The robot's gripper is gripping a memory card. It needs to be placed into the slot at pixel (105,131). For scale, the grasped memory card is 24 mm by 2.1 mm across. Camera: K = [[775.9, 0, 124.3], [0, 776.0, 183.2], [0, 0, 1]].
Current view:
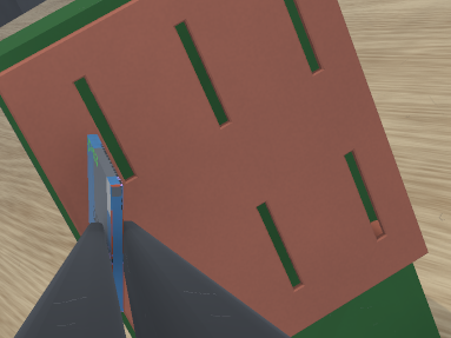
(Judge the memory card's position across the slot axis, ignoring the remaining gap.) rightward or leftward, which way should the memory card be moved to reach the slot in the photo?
rightward

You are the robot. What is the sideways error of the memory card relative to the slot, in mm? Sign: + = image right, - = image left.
-3.0 mm

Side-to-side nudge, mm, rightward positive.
3.0 mm

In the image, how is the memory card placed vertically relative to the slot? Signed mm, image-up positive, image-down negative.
-12.2 mm

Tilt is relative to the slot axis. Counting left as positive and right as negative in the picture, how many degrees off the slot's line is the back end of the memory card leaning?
5.5°

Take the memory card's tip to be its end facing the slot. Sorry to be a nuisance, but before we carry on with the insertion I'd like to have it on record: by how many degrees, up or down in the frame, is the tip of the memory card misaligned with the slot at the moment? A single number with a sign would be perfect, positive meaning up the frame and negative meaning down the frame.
+2.6°

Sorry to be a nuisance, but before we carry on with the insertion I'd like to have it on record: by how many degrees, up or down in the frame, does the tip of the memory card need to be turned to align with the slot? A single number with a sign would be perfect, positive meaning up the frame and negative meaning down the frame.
-2.6°

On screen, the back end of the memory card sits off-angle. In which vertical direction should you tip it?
Up

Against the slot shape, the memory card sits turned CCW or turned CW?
CW
